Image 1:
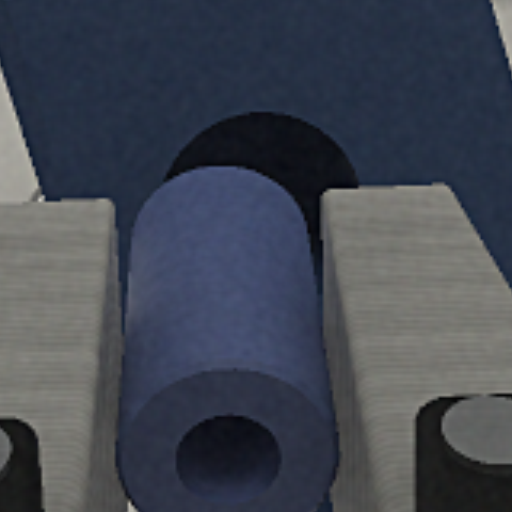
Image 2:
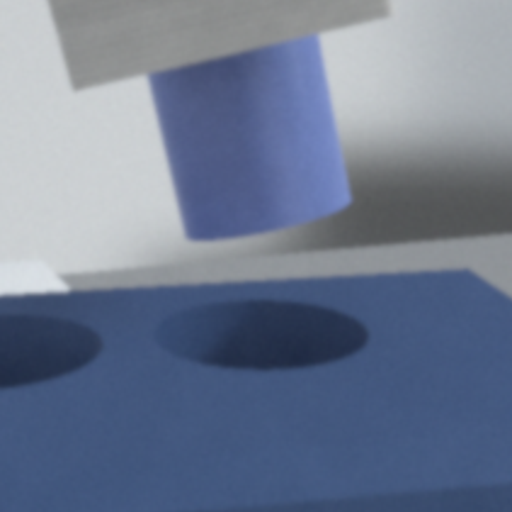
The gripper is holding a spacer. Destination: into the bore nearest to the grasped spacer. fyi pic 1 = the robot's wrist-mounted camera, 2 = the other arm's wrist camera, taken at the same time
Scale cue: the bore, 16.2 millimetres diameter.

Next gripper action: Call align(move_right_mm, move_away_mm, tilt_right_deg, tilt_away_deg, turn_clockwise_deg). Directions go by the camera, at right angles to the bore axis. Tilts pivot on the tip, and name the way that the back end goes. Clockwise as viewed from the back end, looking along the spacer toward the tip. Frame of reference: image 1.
align(3.6, 1.0, 5, -12, 0)
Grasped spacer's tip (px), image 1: [220, 245]
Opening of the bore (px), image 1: [261, 213]
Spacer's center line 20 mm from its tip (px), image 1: [226, 425]
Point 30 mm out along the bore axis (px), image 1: [308, 369]
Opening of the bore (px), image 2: [260, 331]
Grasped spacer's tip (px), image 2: [267, 217]
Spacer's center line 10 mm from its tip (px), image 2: [238, 85]
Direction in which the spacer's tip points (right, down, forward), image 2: [0.22, 0.94, 0.26]
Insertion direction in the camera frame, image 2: [0.01, 0.94, 0.33]
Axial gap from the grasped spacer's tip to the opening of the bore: 7.9 mm
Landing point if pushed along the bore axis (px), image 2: [266, 316]
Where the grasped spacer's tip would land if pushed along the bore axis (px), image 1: [213, 213]
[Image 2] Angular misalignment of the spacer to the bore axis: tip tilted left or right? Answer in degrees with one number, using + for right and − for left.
13
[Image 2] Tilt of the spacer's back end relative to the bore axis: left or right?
Left
